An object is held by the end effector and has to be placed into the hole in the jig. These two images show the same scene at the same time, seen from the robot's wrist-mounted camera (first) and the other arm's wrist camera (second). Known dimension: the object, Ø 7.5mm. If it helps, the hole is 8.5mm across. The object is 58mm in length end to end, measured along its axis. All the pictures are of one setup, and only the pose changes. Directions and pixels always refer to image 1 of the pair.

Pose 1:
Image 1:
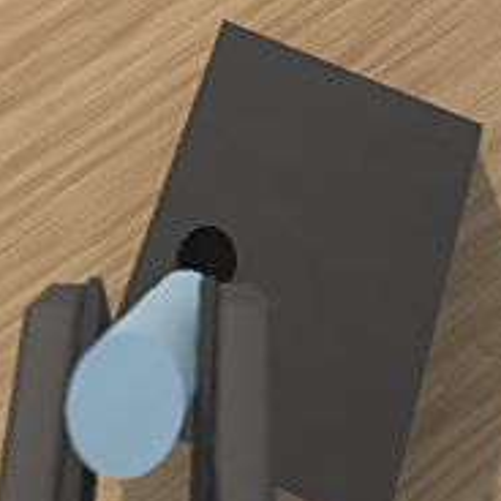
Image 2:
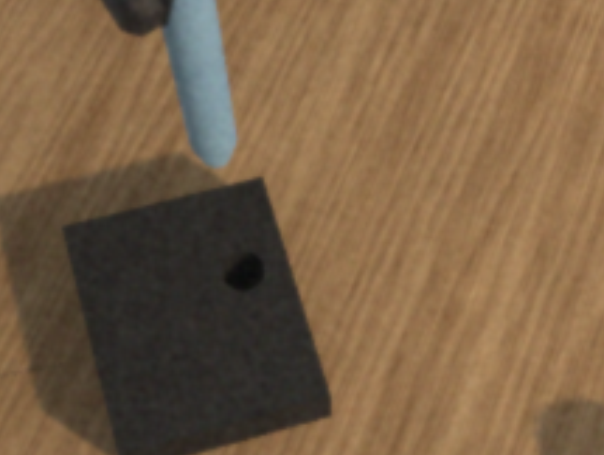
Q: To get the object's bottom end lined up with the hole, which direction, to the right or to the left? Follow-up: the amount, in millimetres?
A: Right, 0.1 mm
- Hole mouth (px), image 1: [206, 261]

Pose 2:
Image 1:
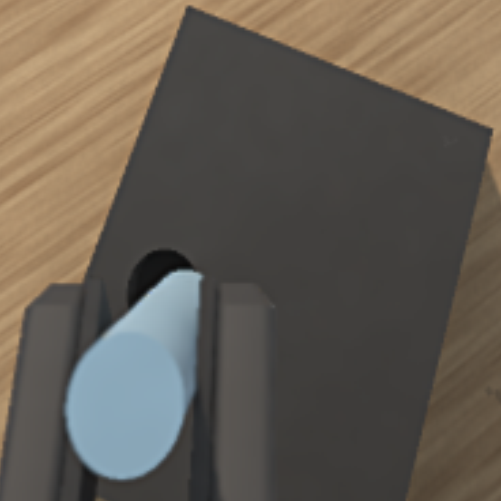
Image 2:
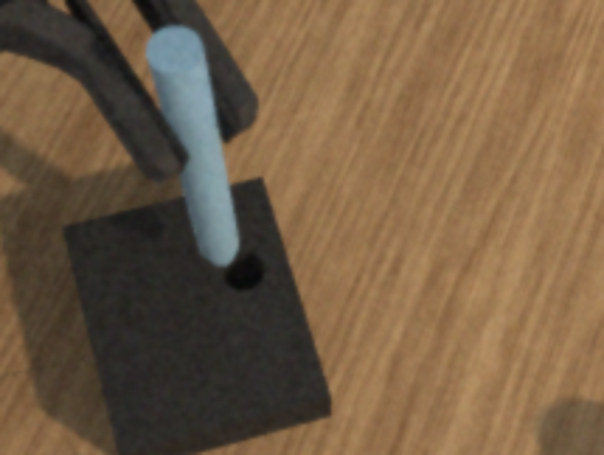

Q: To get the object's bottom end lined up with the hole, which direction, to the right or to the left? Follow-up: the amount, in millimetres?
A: Left, 3.5 mm
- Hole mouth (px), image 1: [162, 292]

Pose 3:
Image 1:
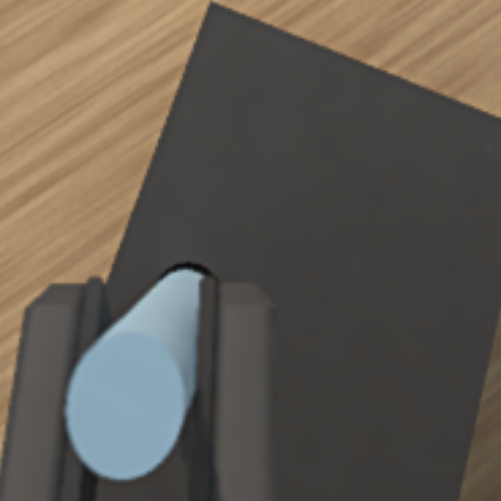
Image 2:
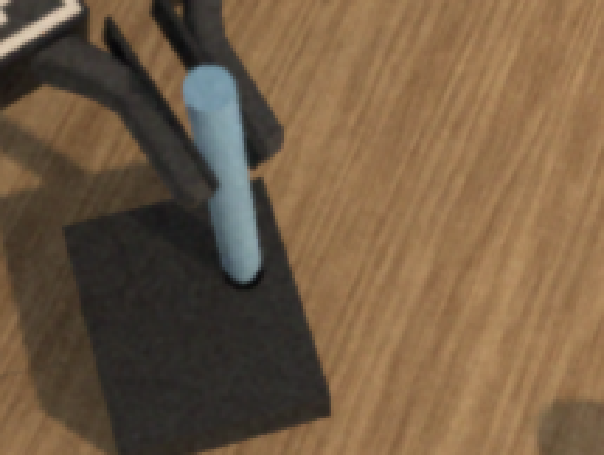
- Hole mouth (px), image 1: [186, 308]

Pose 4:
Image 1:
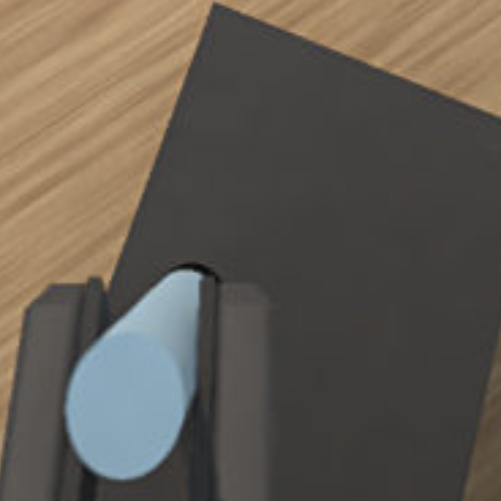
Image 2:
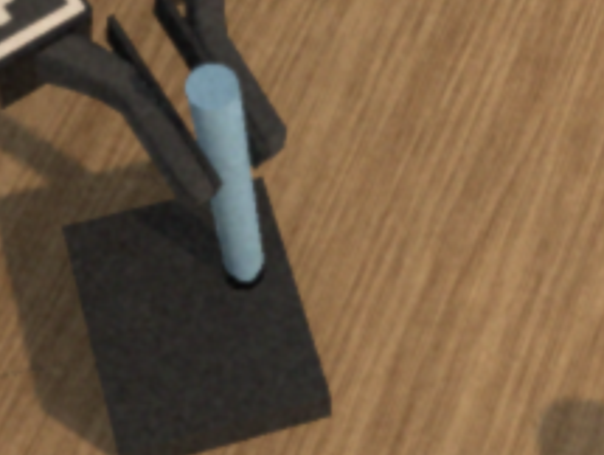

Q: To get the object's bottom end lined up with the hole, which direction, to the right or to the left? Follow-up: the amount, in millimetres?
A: Right, 0.4 mm
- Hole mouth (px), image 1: [190, 309]

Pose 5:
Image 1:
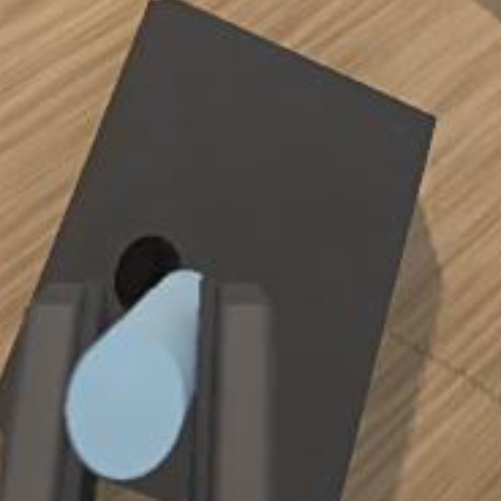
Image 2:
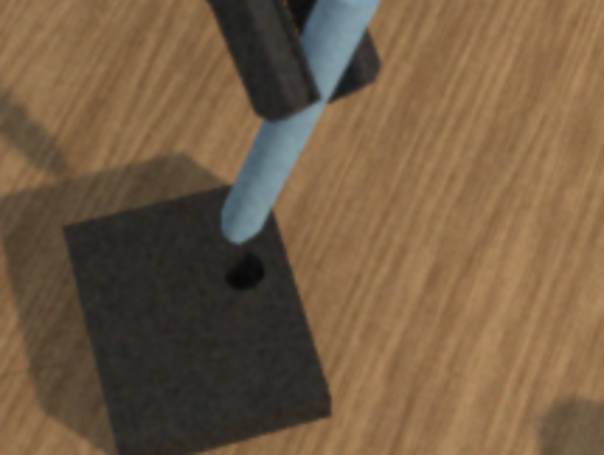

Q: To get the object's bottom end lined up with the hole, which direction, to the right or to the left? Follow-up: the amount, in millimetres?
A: 0.0 mm
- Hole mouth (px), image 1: [148, 276]
